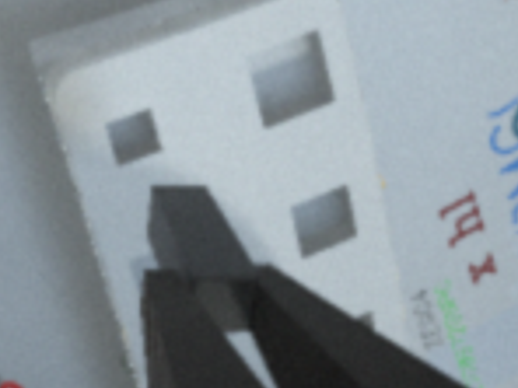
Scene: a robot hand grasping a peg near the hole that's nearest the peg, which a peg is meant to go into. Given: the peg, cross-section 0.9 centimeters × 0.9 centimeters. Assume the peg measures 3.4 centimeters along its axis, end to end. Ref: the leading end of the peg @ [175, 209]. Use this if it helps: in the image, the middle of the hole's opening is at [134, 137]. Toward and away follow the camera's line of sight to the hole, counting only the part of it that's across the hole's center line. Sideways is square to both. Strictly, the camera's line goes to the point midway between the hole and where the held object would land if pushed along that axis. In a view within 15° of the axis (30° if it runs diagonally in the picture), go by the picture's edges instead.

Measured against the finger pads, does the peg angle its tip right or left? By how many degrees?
2° right
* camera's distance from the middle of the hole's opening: 18.1 cm
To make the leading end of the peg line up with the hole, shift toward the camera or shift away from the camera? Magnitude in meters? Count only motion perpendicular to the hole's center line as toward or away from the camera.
0.0026 m toward
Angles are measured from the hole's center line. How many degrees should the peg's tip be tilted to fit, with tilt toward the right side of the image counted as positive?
-2°
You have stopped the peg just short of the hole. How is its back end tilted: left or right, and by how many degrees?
Left, 2°
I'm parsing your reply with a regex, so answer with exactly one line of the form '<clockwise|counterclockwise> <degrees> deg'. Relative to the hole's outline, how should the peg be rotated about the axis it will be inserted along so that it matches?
counterclockwise 19 deg
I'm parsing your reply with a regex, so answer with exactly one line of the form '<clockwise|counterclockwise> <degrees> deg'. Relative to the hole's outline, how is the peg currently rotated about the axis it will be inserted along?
clockwise 19 deg
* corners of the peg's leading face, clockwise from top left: [153, 187], [200, 186], [196, 230], [149, 231]
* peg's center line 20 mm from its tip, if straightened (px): [206, 260]
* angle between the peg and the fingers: 2°
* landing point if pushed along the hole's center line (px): [138, 149]
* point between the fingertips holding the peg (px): [202, 280]
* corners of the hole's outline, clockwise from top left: [104, 123], [150, 108], [163, 151], [117, 166]
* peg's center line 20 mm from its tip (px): [201, 262]
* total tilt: 2°
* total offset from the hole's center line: 0.0026 m
